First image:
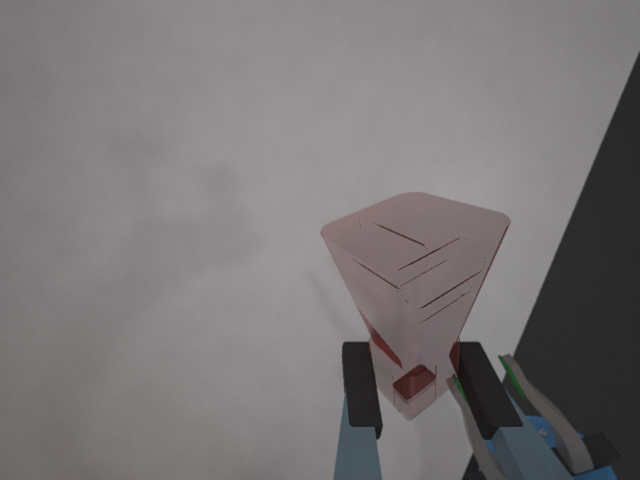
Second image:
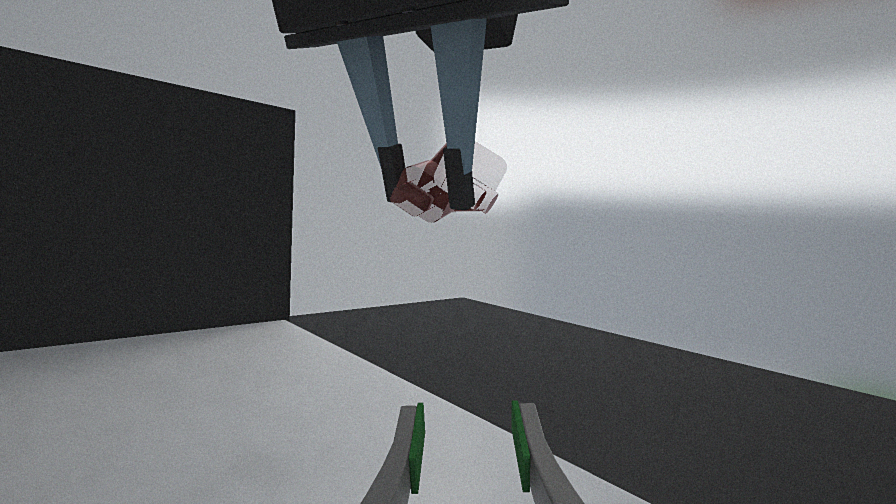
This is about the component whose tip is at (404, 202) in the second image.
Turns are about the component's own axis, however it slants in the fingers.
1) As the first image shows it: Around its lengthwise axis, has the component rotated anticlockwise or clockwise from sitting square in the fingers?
anticlockwise

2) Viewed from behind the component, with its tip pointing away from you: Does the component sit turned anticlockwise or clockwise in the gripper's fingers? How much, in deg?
30 degrees anticlockwise

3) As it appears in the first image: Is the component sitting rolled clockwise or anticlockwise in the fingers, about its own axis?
anticlockwise

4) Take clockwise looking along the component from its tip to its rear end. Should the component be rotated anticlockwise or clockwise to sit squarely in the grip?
anticlockwise

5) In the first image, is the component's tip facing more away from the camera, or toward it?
away
